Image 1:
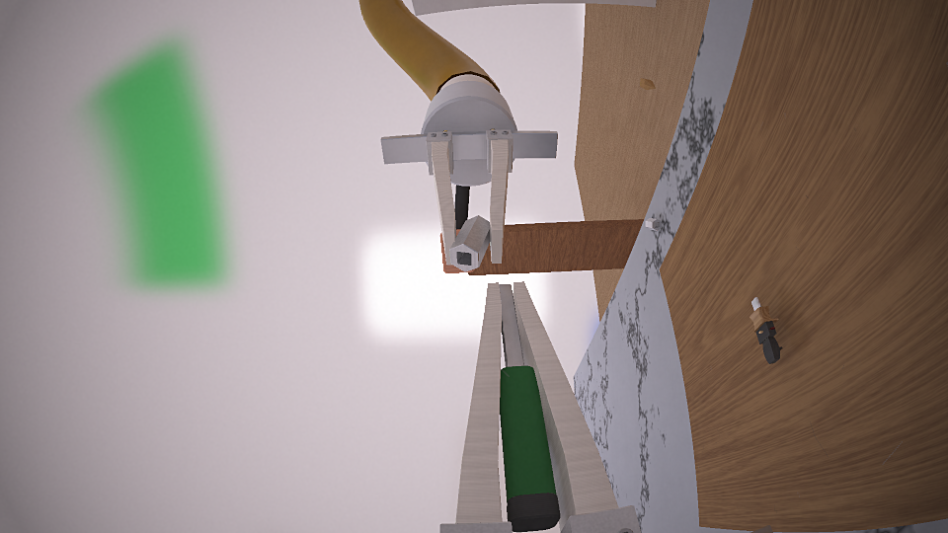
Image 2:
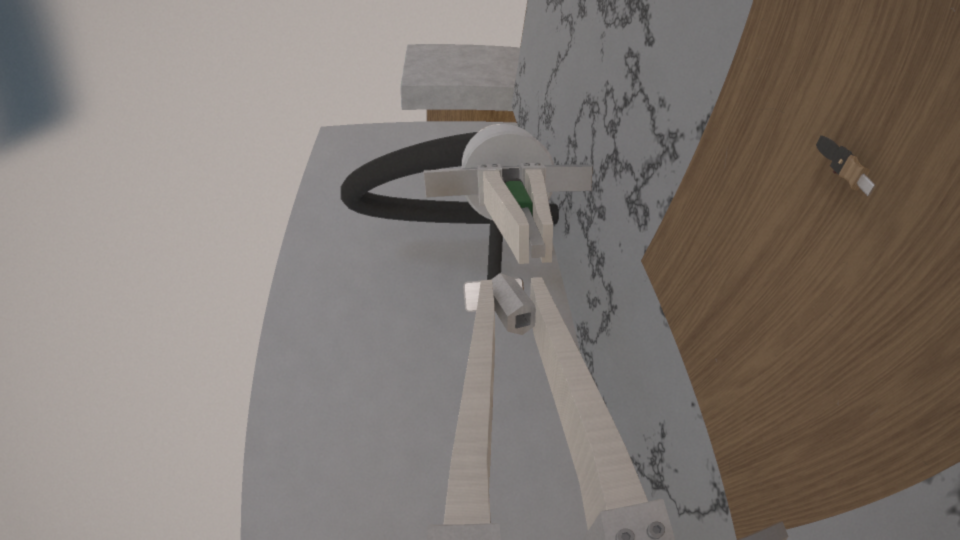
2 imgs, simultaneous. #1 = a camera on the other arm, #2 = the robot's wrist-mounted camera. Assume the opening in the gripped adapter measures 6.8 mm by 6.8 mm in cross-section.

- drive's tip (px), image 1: [504, 289]
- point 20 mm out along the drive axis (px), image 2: [546, 272]

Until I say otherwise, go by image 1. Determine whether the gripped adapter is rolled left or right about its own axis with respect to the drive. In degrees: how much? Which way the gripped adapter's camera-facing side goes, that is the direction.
0.0°
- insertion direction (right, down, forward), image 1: [0.02, 0.55, -0.83]
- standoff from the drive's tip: 3 mm

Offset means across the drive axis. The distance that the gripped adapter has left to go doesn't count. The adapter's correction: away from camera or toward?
Away from the camera.

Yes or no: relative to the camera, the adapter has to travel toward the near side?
No
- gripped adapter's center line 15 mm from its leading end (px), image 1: [472, 240]

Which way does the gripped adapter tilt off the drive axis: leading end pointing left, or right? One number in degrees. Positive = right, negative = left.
-16.2

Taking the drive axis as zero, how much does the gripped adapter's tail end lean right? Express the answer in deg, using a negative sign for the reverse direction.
16.2
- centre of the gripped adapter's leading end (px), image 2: [500, 287]
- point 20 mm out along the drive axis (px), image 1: [500, 265]
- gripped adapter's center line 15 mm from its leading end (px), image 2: [512, 305]
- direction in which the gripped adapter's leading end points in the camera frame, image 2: [-0.31, -0.47, 0.83]

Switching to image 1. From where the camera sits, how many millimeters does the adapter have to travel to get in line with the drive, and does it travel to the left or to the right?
17 mm, to the right

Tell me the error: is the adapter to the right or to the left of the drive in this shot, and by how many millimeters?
To the left, 17 millimeters
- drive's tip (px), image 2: [538, 251]
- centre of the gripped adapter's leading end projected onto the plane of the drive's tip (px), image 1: [464, 261]
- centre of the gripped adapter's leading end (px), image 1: [464, 258]
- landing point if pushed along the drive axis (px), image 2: [499, 284]

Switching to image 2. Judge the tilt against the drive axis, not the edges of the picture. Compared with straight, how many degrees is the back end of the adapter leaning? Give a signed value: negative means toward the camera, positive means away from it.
+6.1°

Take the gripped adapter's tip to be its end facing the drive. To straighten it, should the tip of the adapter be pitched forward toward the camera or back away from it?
The tip should be pitched back away from the camera.
